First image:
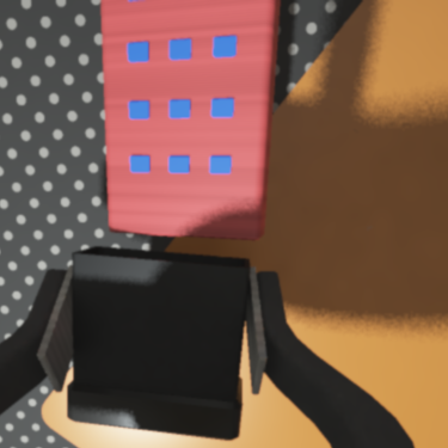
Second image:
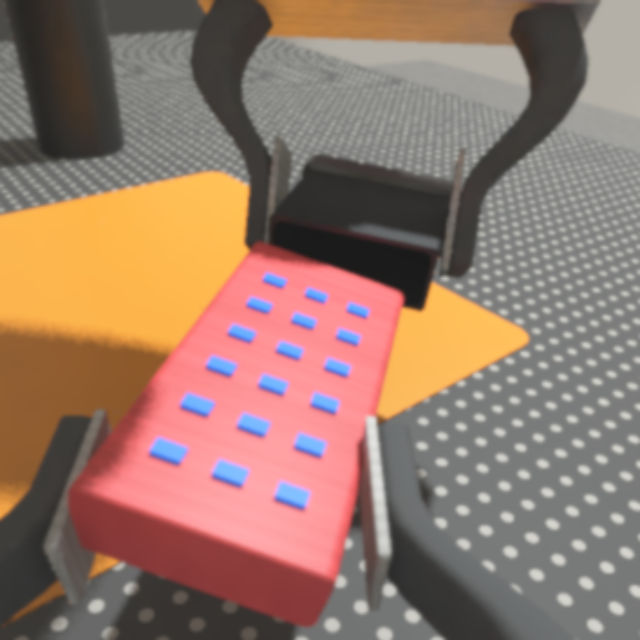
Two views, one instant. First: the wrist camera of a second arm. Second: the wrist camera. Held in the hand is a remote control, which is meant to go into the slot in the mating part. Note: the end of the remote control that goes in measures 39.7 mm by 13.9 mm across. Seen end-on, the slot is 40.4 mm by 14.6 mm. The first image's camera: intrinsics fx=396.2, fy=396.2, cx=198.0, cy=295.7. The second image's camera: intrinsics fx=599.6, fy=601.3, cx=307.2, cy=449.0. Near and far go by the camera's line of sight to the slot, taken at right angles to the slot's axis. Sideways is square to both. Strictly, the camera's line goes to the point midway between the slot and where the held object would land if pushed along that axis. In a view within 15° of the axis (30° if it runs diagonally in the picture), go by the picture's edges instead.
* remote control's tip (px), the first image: (187, 233)
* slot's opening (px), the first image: (165, 256)
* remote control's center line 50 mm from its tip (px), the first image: (190, 15)
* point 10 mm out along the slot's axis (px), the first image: (167, 216)
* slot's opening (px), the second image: (348, 263)
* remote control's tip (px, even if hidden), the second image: (323, 290)
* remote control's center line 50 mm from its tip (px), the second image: (269, 405)
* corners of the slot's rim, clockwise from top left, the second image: (274, 219), (433, 253), (420, 307), (271, 273)
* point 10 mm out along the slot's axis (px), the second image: (339, 282)
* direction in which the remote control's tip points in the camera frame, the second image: [0.23, -0.64, 0.74]
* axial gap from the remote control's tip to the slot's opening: 5.6 mm
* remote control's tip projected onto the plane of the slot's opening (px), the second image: (328, 280)
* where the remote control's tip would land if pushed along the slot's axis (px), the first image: (185, 254)

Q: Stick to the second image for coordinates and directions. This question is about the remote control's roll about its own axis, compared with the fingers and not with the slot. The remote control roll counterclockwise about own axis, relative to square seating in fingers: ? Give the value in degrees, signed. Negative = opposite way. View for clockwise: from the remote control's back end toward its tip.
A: -13

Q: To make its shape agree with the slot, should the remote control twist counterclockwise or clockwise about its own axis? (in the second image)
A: counterclockwise

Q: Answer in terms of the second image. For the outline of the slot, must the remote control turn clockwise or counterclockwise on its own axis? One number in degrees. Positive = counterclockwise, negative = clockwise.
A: 9

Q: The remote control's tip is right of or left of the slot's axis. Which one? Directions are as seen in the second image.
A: left

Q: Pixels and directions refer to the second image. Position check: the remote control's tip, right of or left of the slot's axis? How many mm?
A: left, 2.4 mm

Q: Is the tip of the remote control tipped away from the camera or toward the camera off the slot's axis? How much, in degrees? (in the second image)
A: away, 3 degrees

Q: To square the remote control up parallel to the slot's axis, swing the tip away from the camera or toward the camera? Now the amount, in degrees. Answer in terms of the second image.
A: toward, 3 degrees

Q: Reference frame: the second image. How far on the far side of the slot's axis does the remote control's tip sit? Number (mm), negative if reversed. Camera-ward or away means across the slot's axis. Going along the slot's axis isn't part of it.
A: 6.8

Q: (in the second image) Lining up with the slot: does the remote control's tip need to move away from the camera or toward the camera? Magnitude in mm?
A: toward, 6.8 mm
